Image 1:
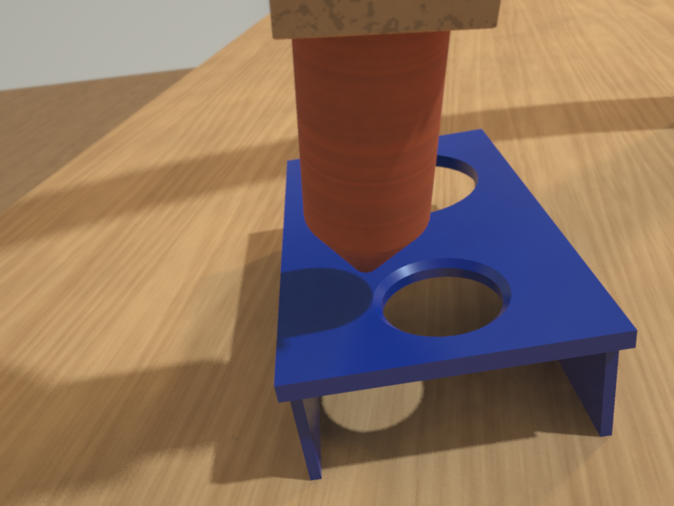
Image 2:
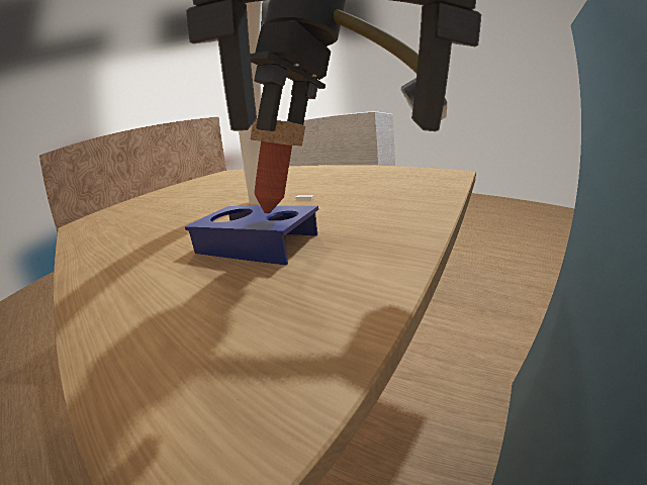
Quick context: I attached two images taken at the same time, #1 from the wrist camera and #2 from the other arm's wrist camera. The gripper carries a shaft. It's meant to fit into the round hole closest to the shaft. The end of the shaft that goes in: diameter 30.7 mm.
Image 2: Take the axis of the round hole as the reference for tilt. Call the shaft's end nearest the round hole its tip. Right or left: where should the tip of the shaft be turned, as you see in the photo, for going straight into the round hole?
right
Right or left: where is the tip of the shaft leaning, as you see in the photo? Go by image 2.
left
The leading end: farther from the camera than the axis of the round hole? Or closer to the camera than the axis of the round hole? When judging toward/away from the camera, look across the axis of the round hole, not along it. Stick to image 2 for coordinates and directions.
closer
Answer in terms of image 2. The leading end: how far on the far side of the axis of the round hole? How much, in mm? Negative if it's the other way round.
-11.6
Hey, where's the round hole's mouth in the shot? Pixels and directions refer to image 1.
[440, 293]
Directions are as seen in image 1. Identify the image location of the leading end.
[365, 263]
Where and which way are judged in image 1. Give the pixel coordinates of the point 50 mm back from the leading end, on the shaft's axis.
[369, 92]
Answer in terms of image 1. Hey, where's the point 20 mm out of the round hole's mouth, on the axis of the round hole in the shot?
[434, 226]
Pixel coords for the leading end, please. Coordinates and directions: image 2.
[267, 212]
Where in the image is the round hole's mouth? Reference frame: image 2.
[282, 215]
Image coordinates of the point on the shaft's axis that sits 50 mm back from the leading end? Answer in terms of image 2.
[273, 163]
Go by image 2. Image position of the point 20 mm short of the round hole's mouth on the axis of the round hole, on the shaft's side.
[279, 197]
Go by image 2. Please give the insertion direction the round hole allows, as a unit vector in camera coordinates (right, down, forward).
[0.09, 0.92, 0.39]
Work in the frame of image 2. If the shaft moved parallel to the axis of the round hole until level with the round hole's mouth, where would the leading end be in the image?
[268, 220]
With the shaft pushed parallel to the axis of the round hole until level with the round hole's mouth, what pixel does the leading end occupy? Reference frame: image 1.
[369, 291]
